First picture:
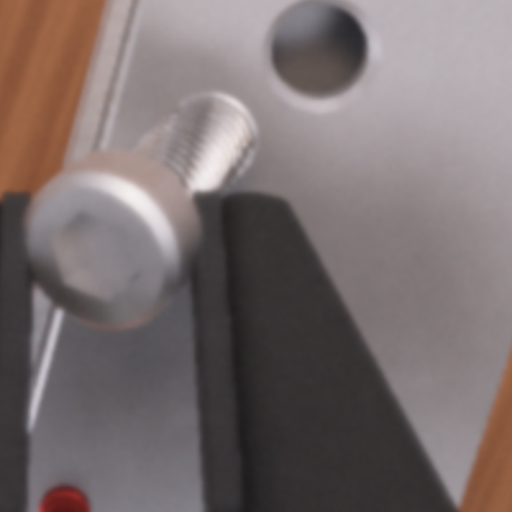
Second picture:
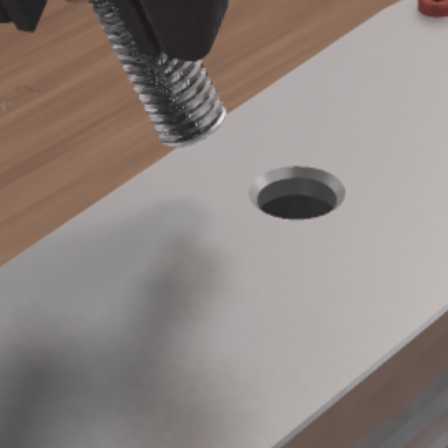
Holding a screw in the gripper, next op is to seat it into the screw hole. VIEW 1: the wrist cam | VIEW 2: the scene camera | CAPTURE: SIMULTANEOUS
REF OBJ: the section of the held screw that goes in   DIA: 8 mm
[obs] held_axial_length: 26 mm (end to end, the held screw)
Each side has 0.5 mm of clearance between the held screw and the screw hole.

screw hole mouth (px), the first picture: [321, 54]
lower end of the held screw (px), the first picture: [215, 133]
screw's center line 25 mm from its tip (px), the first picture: [100, 251]
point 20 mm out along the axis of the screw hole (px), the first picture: [353, 109]
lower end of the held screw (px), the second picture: [195, 128]
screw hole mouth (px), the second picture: [296, 192]
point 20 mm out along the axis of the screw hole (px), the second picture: [299, 33]
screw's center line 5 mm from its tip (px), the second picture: [175, 90]
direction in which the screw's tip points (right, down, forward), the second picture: [0.44, 0.74, 0.51]
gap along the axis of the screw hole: 9 mm
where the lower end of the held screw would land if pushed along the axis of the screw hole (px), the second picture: [196, 196]
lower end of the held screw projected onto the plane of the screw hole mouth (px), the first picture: [209, 108]
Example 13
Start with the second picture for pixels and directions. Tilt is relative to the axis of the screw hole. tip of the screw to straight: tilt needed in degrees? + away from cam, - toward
+4°
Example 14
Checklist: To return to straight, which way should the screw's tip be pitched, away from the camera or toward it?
The tip should be pitched 4° away from the camera.
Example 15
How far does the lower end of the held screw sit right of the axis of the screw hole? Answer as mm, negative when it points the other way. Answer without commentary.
-11
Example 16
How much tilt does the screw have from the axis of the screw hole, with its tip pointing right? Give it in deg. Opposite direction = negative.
24
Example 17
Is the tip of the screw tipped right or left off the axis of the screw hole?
right
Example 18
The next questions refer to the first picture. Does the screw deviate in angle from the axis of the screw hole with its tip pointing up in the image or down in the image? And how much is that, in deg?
up, 6 degrees
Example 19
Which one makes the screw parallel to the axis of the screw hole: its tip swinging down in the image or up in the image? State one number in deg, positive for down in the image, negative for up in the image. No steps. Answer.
6
